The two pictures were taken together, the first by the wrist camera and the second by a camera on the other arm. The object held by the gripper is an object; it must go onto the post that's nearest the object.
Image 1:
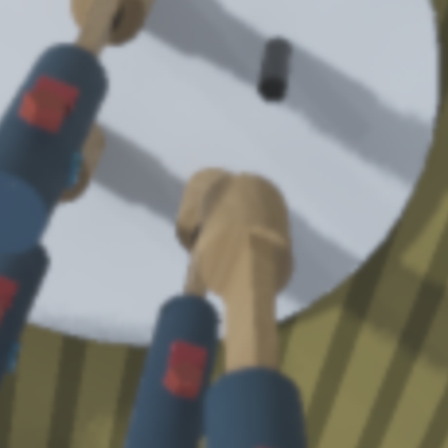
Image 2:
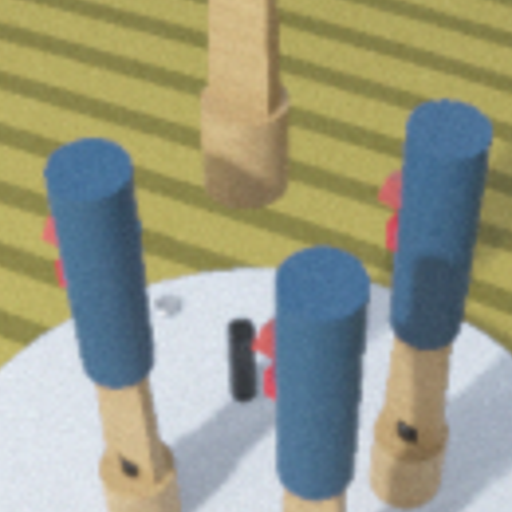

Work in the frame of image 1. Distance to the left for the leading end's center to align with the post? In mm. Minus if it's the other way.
-2
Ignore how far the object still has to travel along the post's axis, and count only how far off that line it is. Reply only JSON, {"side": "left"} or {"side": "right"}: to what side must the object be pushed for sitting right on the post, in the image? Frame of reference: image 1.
{"side": "right"}
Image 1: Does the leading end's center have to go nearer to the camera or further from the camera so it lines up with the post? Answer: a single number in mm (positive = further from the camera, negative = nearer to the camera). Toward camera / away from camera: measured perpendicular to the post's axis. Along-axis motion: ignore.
-3
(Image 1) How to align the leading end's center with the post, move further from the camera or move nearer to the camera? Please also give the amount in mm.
Nearer, 3 mm
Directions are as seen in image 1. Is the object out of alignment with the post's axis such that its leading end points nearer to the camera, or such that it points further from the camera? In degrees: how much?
Further, 2°
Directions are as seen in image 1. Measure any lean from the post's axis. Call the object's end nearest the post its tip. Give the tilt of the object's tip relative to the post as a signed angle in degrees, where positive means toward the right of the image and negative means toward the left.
-6°
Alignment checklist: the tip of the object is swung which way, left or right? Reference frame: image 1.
left
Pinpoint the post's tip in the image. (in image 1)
(272, 90)
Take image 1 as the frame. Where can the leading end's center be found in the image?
(244, 210)
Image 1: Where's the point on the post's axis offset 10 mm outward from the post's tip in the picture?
(268, 113)
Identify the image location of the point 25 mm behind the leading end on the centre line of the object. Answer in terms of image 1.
(248, 297)
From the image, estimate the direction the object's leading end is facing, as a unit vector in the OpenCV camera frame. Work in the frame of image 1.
[-0.09, -0.61, 0.79]
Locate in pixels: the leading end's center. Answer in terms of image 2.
(246, 182)
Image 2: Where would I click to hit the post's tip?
(240, 327)
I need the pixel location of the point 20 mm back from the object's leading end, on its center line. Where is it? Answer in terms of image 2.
(244, 83)
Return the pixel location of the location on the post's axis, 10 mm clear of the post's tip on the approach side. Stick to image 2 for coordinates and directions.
(239, 293)
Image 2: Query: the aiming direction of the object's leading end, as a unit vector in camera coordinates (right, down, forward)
[0.01, 0.65, 0.76]
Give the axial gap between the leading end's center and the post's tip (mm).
41 mm
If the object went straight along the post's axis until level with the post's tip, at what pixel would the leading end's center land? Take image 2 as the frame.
(251, 337)
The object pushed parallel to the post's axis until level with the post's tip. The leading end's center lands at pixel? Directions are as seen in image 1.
(261, 102)
